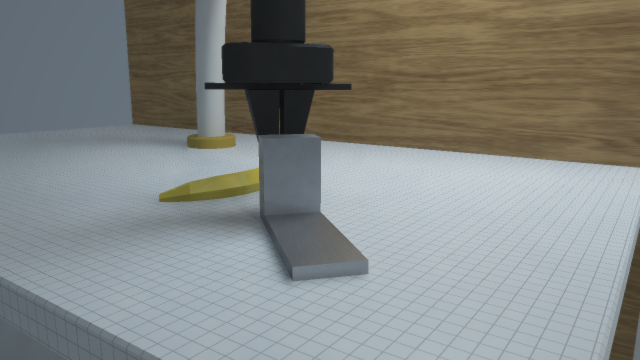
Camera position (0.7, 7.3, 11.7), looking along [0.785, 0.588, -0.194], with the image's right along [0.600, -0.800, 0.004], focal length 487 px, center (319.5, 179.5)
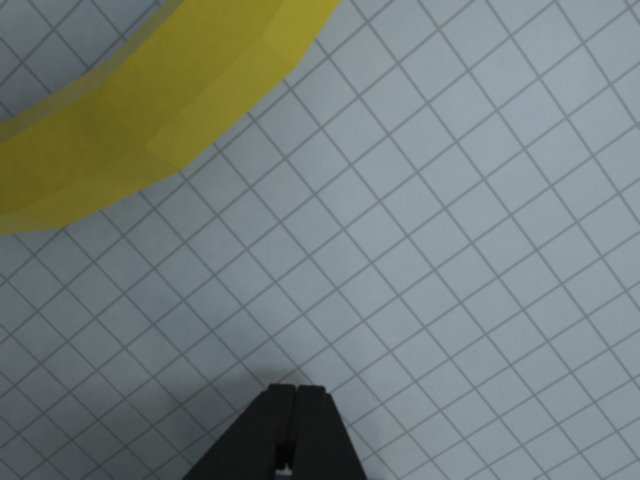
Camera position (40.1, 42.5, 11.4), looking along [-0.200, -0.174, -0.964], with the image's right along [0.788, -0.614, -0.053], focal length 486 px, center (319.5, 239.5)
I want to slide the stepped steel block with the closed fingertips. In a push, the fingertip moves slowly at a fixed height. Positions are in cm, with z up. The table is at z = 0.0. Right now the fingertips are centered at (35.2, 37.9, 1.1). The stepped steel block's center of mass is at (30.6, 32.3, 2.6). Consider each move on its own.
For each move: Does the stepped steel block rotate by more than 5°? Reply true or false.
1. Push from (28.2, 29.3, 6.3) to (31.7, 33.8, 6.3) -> false
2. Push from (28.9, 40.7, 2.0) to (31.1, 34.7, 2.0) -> true
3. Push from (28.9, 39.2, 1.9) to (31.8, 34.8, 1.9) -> true
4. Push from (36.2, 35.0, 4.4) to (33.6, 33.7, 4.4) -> false
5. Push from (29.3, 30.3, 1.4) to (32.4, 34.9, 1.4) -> false
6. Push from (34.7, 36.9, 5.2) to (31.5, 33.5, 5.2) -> false
